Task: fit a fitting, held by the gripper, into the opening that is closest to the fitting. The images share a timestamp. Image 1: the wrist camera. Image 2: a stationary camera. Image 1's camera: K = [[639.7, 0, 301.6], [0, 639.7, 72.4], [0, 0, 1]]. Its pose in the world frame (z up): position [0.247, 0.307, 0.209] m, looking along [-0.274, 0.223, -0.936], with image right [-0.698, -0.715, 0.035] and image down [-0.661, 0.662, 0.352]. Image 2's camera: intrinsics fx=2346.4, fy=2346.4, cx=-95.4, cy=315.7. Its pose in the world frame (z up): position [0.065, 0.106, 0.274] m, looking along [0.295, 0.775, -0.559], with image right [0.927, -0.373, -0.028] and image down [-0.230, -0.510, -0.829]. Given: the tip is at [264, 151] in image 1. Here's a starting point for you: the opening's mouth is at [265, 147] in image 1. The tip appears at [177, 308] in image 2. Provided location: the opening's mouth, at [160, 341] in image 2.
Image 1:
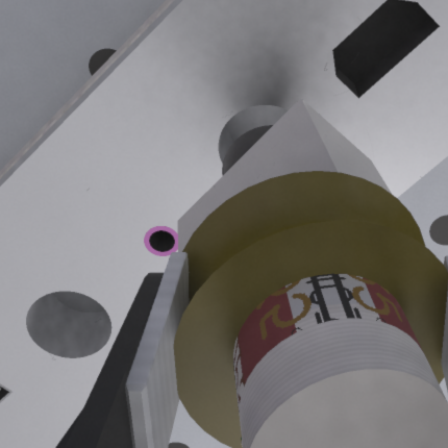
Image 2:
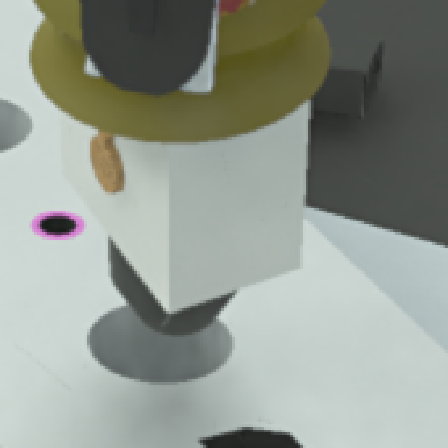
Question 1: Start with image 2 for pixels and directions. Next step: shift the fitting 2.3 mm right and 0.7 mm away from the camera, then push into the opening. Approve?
No. That move goes the wrong way. Tilt the fitting's rear end 9° away from the camera, pivoting on its tip. Shift the fitting 2.3 mm left and 0.7 mm away from the camera. Then guide it straight in.
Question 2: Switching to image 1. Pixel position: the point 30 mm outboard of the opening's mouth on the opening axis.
[261, 222]
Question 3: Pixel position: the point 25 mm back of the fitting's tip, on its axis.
[282, 212]
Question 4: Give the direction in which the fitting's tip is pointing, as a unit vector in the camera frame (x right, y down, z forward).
[-0.19, -0.33, 0.92]
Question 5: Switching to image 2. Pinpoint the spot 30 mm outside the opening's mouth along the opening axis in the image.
[167, 165]
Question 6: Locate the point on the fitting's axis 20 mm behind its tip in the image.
[178, 202]
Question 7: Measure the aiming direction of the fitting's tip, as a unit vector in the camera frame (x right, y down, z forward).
[0.07, 0.74, 0.67]
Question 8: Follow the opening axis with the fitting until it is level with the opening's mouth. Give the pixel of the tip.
[175, 344]
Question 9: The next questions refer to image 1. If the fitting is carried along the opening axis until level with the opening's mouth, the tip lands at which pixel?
[265, 138]
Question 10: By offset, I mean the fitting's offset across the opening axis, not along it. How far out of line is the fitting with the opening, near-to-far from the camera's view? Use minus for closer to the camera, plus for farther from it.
-2.5 mm
